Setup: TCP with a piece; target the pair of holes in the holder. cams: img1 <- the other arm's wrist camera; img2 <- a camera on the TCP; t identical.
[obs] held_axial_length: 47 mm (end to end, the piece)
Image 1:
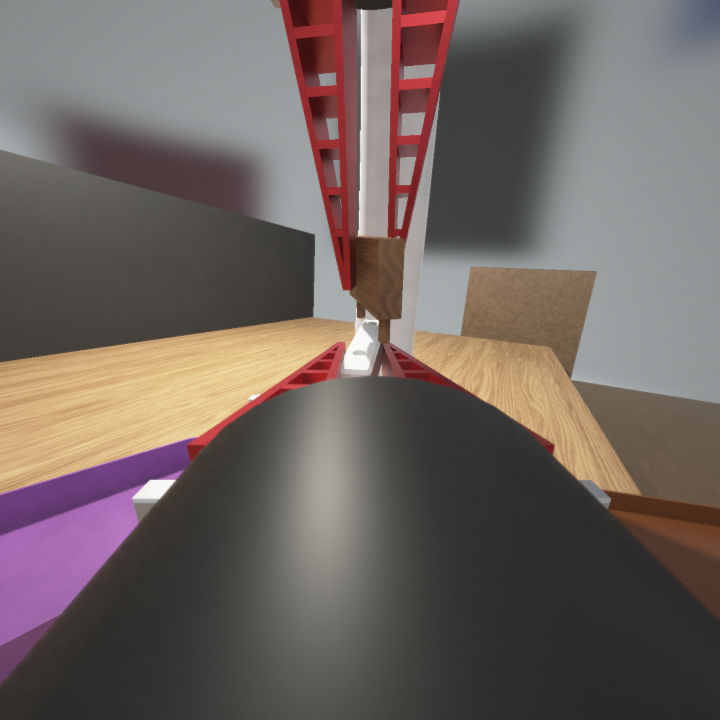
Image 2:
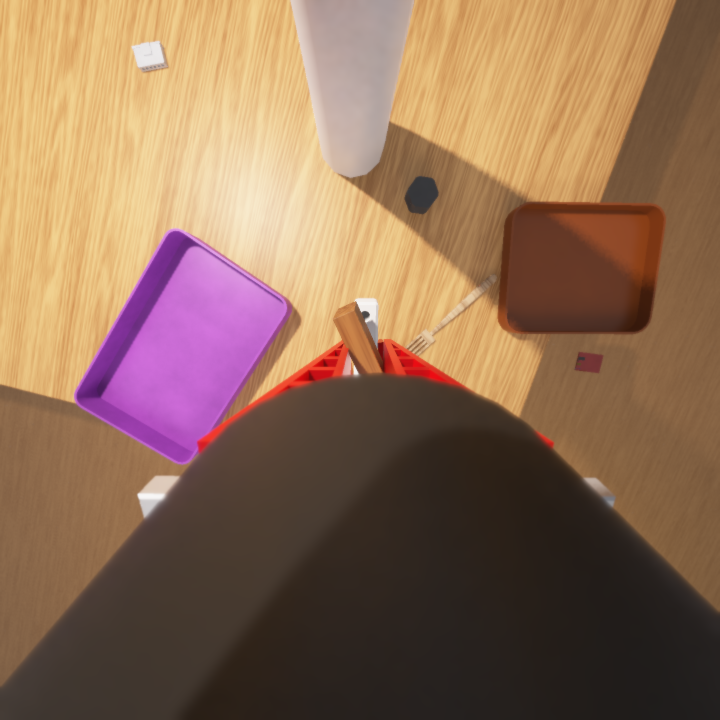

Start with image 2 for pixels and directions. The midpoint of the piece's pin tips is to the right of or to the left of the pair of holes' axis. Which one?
right
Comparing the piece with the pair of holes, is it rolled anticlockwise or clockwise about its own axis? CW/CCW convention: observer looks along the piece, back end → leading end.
anticlockwise
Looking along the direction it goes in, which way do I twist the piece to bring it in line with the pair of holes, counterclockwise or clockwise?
Twist it 23.6° clockwise.
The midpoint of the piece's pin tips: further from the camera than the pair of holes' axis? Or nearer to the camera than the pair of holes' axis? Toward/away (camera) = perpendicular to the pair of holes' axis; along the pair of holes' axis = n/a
nearer
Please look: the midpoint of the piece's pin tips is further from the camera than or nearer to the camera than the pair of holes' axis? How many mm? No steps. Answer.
nearer, 4.9 mm
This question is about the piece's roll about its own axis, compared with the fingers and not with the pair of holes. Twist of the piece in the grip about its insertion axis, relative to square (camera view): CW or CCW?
CCW
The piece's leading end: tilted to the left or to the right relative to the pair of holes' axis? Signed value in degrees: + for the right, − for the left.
-0.7
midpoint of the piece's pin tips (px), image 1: [371, 328]
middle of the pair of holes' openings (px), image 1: [366, 336]
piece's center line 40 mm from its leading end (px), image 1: [371, 252]
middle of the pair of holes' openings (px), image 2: [365, 351]
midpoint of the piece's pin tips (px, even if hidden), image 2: [367, 345]
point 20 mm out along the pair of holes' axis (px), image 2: [364, 361]
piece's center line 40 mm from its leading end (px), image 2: [368, 365]
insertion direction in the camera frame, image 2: [0.02, -0.33, 0.95]
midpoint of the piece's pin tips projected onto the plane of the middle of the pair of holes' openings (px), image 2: [367, 344]
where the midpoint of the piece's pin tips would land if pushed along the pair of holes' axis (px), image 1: [371, 333]
